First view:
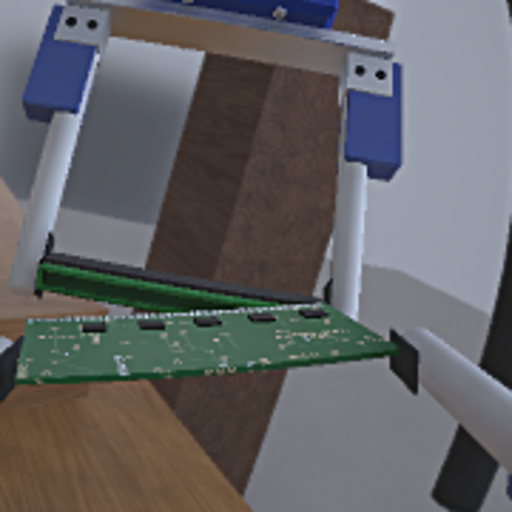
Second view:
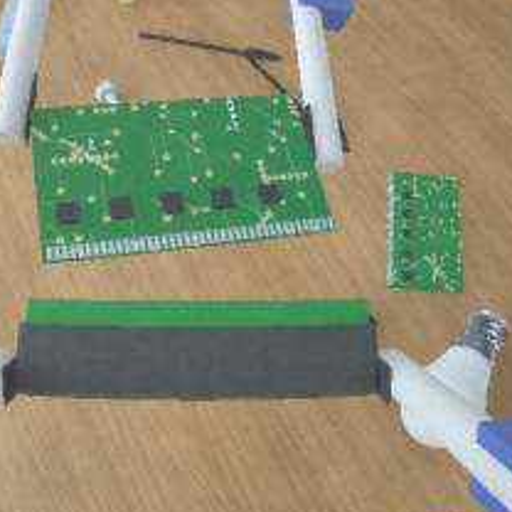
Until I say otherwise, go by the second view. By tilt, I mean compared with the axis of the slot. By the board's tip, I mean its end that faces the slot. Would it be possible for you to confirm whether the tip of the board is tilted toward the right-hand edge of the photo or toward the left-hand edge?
It is tilted toward the right-hand edge.
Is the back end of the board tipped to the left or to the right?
left
